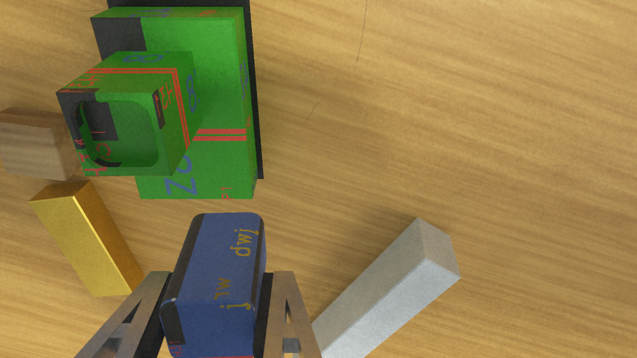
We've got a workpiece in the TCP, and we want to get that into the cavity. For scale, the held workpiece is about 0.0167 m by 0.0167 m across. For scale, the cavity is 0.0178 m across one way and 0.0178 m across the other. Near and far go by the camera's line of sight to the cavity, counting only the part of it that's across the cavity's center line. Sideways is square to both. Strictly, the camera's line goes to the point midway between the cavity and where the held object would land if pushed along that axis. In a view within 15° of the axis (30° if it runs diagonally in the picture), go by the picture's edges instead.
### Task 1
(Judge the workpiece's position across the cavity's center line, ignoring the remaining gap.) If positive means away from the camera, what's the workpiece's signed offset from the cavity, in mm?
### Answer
+1.4 mm
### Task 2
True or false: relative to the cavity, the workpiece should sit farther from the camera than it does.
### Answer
False
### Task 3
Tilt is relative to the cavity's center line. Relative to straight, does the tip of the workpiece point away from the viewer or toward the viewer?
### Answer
away
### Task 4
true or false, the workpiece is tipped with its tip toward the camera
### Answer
false
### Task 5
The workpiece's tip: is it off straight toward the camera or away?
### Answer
Away, by 3°.
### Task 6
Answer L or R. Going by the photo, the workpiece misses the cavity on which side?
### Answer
R
